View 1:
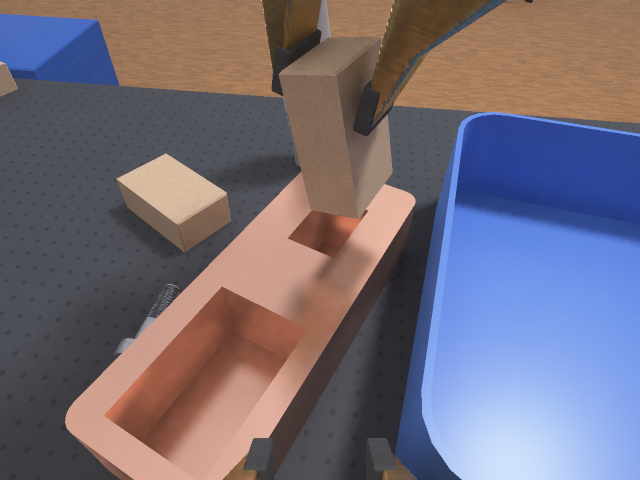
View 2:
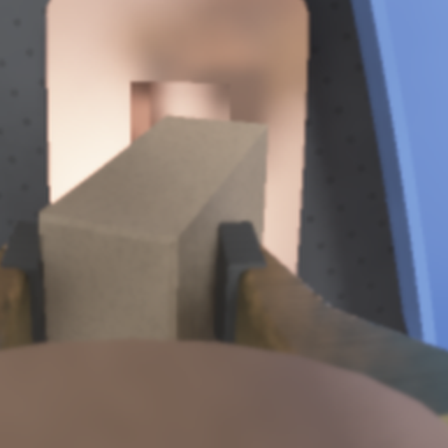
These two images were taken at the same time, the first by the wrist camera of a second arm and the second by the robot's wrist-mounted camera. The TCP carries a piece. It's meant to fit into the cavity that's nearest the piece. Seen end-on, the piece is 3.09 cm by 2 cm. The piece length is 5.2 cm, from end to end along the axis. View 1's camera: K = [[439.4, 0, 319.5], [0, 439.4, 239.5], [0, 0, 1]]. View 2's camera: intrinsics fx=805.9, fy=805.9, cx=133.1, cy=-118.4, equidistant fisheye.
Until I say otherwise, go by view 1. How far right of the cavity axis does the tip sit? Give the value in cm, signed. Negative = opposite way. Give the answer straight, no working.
0.9

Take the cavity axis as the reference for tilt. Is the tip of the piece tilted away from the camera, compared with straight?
No

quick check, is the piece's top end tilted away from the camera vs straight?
yes

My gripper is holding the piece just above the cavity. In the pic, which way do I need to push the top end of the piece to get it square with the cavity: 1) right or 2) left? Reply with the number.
1

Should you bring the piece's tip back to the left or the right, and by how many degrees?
The left, 12°

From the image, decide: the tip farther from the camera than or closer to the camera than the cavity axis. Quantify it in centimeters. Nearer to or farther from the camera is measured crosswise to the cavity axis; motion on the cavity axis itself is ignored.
Closer, 0.4 cm

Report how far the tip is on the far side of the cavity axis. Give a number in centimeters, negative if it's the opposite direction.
-0.4
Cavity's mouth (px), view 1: x=329, y=224
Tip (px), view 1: x=353, y=192
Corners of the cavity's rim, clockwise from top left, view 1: x=325, y=194, x=368, y=210, x=333, y=258, x=287, y=238
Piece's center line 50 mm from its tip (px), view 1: x=332, y=60
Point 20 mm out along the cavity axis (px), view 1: x=331, y=187
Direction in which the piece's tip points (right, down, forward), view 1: [0.18, 0.76, 0.63]
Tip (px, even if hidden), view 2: x=216, y=193
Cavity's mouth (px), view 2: x=179, y=153
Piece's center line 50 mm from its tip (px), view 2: x=111, y=317
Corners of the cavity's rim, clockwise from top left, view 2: x=130, y=80, x=230, y=83, x=226, y=222, x=130, y=217
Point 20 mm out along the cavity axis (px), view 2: x=167, y=186
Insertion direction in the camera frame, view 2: [0.17, 0.00, 0.99]
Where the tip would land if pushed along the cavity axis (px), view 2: x=223, y=156
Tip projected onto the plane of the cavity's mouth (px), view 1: x=349, y=232
